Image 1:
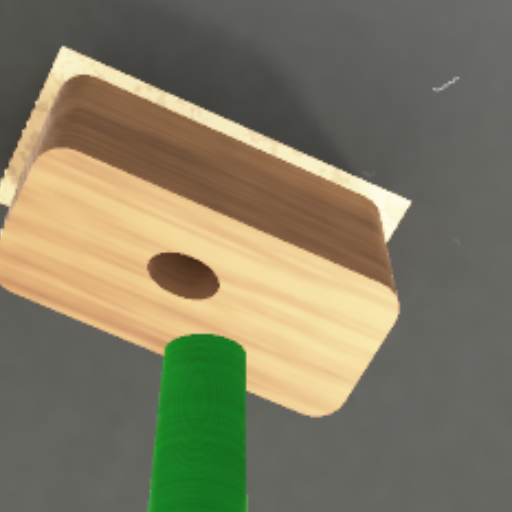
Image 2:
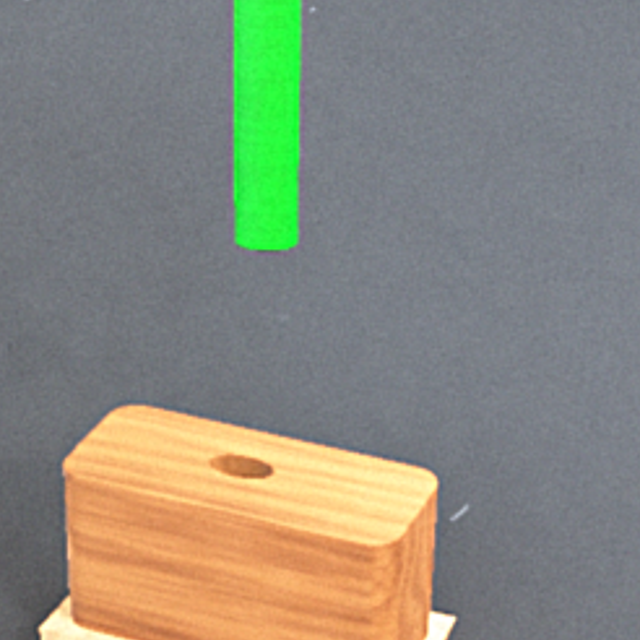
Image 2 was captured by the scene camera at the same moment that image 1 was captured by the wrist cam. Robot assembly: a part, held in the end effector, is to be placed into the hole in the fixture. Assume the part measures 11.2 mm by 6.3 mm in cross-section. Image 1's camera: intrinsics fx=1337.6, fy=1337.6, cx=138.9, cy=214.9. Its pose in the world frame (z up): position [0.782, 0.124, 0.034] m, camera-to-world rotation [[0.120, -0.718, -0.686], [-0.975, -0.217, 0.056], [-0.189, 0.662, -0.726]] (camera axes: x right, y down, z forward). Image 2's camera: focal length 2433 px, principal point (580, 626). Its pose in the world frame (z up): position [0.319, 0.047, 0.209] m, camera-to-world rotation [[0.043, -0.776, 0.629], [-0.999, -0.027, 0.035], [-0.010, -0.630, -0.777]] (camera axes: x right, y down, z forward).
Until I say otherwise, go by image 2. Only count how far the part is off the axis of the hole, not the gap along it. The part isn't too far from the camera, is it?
Yes, it is.
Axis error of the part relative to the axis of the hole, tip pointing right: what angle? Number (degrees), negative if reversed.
0
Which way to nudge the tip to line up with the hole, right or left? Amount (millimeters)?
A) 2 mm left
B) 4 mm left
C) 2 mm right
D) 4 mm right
B
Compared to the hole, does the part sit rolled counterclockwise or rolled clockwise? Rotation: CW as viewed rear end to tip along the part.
counterclockwise
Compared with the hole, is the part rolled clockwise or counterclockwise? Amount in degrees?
23° counterclockwise
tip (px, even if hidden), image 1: (205, 351)
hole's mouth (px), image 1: (183, 276)
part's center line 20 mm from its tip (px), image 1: (200, 438)
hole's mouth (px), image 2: (241, 466)
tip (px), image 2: (266, 244)
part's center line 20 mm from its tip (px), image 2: (266, 140)
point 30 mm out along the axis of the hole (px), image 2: (241, 322)
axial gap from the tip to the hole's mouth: 40 mm
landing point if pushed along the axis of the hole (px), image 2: (264, 438)
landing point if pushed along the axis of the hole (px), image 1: (211, 220)
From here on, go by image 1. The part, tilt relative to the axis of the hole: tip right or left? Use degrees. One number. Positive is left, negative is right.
0
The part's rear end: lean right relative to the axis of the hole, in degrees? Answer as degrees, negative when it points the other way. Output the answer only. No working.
0
